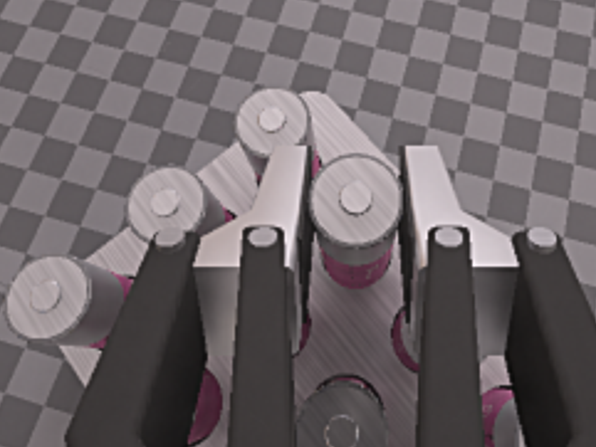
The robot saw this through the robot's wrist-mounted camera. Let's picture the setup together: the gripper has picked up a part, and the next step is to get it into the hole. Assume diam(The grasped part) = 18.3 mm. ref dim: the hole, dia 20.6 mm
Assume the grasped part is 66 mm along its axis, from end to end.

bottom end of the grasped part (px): (356, 255)
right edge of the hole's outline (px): (392, 250)
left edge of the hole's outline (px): (320, 250)
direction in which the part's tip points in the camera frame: [0.00, 0.41, 0.91]
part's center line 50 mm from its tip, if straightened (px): (356, 216)
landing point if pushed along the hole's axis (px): (356, 256)

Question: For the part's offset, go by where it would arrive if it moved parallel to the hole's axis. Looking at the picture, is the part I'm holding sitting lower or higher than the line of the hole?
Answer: lower

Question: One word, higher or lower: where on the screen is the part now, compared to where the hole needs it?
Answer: lower

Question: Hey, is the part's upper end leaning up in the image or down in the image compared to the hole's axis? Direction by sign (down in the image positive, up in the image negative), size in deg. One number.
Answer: 0
